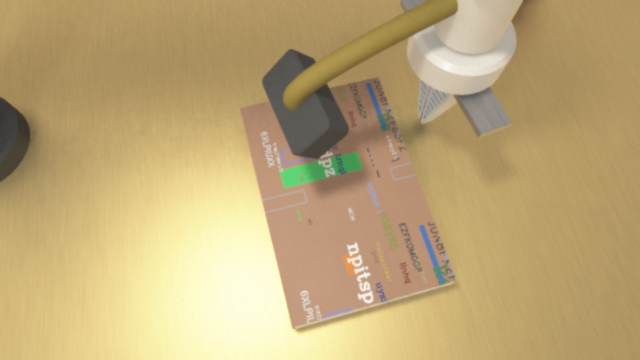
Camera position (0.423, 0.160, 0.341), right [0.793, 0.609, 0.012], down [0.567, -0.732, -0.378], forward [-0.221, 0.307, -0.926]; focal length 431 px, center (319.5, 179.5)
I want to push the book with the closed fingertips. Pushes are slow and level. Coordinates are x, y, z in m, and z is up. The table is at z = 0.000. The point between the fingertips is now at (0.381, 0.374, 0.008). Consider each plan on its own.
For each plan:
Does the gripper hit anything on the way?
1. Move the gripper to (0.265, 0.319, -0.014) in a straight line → Yes.
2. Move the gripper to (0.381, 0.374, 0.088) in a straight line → No.
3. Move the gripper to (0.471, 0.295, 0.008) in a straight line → No.
